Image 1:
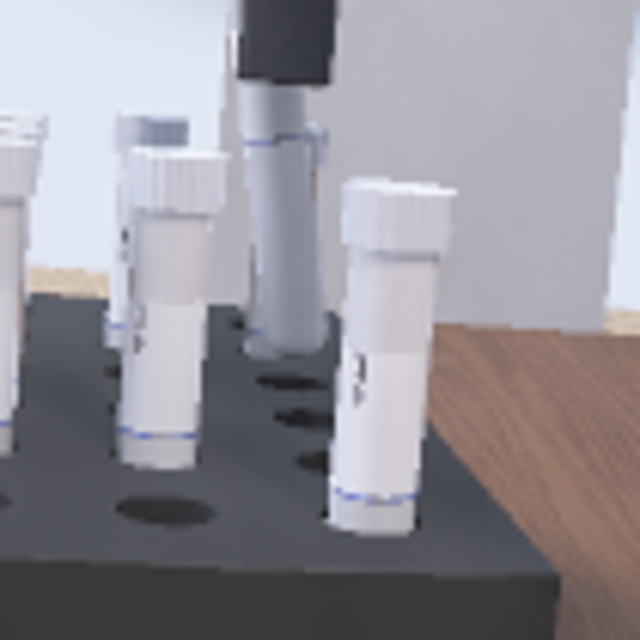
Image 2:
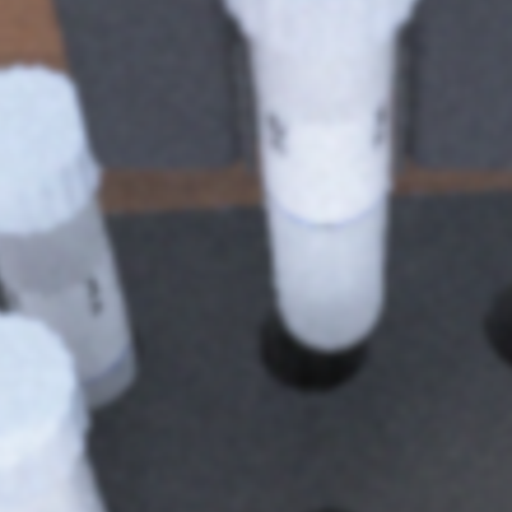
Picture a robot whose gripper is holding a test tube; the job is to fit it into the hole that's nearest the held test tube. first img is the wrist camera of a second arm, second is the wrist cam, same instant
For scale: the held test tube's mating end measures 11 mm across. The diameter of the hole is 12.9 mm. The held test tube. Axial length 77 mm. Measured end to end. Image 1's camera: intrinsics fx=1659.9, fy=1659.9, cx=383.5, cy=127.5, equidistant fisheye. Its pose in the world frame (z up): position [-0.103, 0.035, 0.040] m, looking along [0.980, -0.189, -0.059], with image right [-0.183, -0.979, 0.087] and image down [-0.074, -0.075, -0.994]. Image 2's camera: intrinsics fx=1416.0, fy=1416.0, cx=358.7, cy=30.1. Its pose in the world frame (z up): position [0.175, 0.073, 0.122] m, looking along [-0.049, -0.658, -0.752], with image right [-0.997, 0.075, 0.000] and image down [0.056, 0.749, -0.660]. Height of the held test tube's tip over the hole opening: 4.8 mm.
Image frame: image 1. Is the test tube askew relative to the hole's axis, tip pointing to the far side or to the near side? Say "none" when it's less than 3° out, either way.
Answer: none
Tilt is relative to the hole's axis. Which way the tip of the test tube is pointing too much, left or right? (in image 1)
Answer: It points too much to the right.
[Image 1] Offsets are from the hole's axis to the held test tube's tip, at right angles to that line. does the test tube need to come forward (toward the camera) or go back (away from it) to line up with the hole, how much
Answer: back, 1.9 mm
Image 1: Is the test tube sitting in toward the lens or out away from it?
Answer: in
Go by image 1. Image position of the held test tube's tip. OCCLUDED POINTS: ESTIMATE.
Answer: (299, 358)
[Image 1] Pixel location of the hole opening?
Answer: (291, 382)
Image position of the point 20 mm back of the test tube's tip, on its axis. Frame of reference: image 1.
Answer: (286, 243)
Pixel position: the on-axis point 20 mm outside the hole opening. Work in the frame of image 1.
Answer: (300, 268)
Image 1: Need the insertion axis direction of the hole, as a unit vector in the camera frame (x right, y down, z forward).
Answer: [-0.09, 0.99, 0.06]
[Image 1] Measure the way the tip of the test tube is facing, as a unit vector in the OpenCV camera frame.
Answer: [0.10, 0.99, 0.09]
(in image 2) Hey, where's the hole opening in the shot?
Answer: (314, 341)
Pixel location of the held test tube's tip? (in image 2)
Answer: (330, 313)
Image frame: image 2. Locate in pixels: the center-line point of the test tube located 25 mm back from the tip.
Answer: (328, 225)
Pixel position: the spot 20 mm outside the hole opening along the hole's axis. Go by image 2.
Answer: (309, 244)
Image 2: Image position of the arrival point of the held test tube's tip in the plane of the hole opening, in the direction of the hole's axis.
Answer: (331, 334)
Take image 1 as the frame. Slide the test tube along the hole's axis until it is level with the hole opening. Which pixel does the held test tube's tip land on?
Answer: (296, 385)
